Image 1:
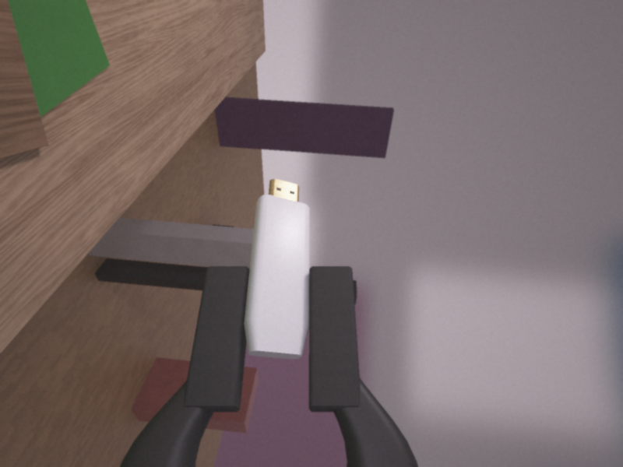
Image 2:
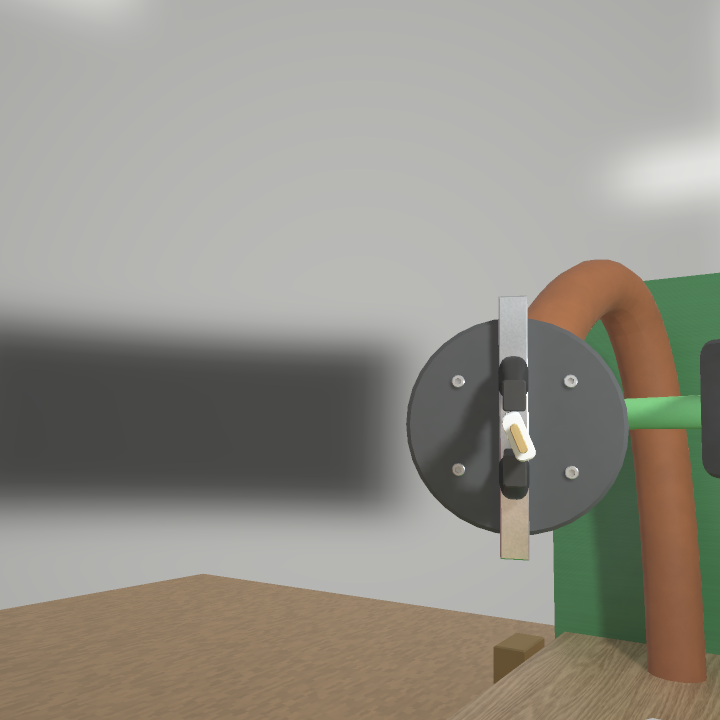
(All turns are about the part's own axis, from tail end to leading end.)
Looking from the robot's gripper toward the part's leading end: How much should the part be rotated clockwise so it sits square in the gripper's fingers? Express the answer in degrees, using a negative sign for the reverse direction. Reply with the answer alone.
-22
